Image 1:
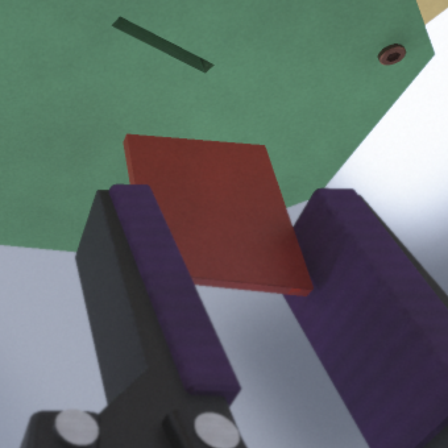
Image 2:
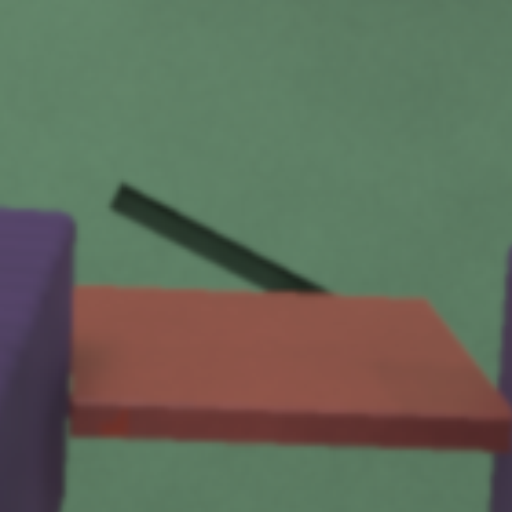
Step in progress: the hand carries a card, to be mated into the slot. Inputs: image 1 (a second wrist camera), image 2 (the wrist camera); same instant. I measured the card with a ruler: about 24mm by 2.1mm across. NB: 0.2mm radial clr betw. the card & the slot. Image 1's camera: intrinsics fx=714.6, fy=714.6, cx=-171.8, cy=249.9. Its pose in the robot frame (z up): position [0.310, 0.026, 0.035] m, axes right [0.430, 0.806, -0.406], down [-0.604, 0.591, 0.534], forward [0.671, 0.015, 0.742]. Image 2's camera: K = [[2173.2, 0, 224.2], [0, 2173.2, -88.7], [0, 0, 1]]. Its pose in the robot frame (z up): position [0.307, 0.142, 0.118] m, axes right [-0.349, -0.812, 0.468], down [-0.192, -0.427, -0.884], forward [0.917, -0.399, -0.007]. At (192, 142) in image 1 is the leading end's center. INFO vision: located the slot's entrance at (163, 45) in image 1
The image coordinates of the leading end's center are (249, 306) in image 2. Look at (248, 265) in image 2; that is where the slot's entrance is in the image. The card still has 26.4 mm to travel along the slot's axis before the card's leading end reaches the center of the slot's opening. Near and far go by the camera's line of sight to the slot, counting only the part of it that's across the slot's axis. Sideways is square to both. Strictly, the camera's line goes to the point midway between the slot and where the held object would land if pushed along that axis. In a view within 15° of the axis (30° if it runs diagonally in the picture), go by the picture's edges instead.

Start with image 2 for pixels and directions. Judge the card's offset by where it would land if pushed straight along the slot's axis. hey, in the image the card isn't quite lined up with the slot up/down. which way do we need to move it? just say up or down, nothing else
down
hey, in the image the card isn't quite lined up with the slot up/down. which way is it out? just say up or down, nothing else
up
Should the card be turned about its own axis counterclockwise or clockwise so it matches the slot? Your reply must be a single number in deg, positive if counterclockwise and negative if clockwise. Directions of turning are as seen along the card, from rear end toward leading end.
-25
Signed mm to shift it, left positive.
-0.8 mm
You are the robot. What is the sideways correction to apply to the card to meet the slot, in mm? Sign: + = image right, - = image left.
+0.8 mm
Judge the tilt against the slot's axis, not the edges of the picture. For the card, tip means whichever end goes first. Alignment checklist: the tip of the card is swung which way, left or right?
left
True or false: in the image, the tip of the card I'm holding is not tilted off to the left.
False
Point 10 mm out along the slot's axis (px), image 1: (173, 76)
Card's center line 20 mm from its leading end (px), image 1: (213, 226)
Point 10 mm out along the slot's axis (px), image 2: (253, 289)
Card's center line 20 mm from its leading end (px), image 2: (275, 374)
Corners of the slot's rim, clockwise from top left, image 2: (121, 181), (389, 322), (375, 348), (107, 208)
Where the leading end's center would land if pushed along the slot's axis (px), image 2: (238, 240)
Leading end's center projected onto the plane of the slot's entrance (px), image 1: (165, 54)
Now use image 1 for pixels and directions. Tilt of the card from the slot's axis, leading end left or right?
Right
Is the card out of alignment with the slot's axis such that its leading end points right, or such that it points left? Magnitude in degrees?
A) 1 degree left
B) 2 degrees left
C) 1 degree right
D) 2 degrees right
D
